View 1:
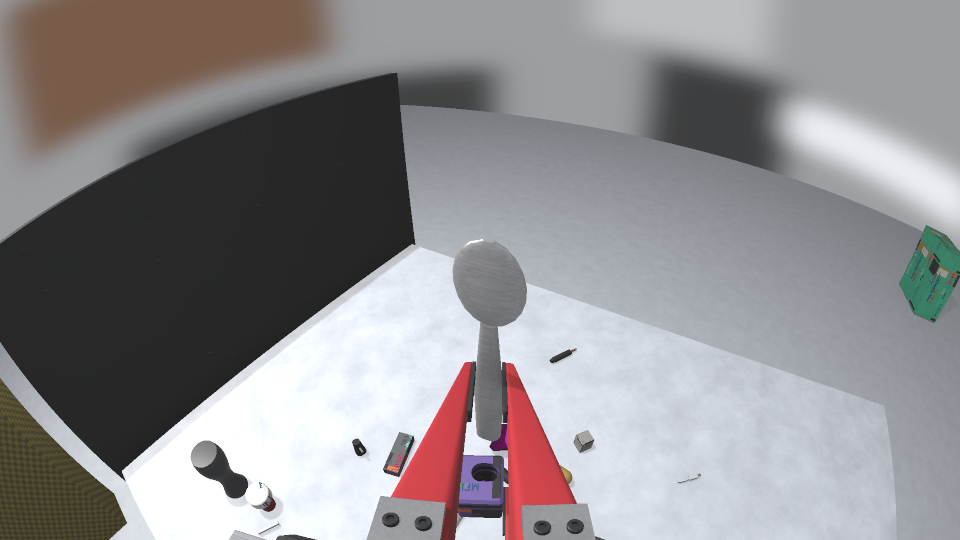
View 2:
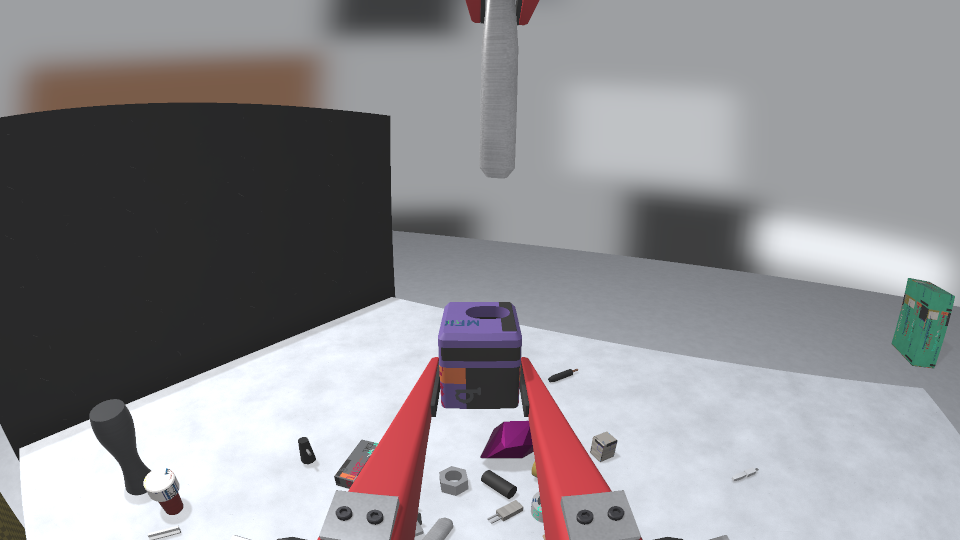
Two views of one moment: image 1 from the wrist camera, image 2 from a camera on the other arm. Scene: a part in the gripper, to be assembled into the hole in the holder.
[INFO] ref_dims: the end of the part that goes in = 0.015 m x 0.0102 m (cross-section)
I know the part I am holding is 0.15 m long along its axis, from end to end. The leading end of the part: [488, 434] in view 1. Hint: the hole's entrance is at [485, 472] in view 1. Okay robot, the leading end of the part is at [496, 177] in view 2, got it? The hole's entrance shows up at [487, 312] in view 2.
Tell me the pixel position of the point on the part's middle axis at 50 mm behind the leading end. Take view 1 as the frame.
[488, 396]

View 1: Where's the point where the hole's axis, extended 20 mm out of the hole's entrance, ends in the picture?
[484, 461]

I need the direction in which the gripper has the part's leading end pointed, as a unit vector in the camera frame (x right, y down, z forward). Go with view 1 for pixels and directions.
[0.02, 0.73, 0.68]

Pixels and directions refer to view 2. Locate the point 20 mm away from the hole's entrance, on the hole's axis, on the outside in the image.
[488, 270]

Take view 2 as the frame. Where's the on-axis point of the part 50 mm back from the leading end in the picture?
[499, 58]

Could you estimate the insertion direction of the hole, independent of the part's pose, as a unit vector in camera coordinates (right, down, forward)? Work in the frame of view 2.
[0.00, 0.96, 0.28]

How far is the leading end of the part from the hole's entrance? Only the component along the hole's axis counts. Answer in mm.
61.1 mm

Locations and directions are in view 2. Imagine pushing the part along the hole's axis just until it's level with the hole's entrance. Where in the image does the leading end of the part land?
[495, 313]

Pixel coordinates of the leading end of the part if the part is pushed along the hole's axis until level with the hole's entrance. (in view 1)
[489, 474]

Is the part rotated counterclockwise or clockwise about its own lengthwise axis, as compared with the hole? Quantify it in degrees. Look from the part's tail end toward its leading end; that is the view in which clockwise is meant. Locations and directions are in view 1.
clockwise, 20°

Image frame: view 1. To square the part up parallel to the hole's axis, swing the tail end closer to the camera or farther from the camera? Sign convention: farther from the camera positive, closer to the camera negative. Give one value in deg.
6

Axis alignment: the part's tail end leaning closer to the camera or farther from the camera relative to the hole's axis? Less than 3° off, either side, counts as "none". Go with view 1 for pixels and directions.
closer

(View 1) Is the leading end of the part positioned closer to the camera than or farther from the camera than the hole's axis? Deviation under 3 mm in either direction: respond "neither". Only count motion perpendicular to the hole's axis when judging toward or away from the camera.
neither

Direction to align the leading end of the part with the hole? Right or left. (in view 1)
left

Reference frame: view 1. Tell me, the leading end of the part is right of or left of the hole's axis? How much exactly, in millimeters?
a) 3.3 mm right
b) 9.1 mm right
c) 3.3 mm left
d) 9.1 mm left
a

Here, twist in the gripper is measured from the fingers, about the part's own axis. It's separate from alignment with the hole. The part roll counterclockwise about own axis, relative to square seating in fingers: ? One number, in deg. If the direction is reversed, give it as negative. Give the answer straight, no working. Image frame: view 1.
-20

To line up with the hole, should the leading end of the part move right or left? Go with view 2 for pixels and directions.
left
